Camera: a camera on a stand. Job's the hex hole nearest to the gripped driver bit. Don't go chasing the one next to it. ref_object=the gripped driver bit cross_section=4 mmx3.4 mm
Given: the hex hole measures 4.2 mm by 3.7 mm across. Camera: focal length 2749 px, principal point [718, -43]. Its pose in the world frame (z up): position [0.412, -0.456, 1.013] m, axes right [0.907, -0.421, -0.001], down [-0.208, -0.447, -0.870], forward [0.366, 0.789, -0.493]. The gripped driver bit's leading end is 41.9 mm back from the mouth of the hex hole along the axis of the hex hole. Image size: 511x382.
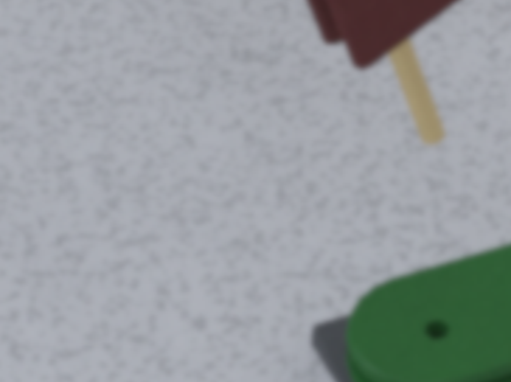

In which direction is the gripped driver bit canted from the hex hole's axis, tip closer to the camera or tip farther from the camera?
Farther
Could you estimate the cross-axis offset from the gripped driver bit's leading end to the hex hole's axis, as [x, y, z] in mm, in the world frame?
[1.6, 0.2, 0.0]
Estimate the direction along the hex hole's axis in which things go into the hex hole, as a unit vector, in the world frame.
[-0.01, 0.19, -0.98]
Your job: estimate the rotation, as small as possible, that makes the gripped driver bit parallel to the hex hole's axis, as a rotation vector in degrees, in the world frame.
[1, 16, 3]
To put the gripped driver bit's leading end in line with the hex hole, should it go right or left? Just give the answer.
Right
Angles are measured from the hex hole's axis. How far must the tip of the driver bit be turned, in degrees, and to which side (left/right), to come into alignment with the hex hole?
15 degrees, left
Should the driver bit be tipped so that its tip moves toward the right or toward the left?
Its tip should move toward the left.
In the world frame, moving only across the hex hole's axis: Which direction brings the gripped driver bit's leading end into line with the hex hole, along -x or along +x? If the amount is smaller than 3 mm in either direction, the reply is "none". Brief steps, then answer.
Move right ≈ 1.4 mm, along [0.93, -0.36, -0.08]
Move farther from the camera ≈ 0.8 mm, along [0.36, 0.91, 0.18]
x: 1.4 × 0.93 + 0.8 × 0.36 = 1.6 mm
So: none
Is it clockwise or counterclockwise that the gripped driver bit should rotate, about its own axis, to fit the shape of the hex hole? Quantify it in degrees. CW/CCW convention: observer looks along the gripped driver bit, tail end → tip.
Hard to tell from this view: probably between 29 degrees clockwise and 5 degrees counterclockwise. A closer look or another angle would help.
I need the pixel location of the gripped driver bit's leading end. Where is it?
[433, 136]
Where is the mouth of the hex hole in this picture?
[436, 329]
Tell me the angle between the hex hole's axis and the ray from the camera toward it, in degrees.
43
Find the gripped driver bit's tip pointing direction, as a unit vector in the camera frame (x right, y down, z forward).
[0.17, 0.69, 0.70]
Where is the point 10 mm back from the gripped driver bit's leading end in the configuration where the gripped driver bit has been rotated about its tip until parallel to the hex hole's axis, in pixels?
[435, 85]
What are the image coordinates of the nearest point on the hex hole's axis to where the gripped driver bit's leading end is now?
[443, 133]
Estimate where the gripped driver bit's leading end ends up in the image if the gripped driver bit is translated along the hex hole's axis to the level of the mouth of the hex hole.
[427, 333]
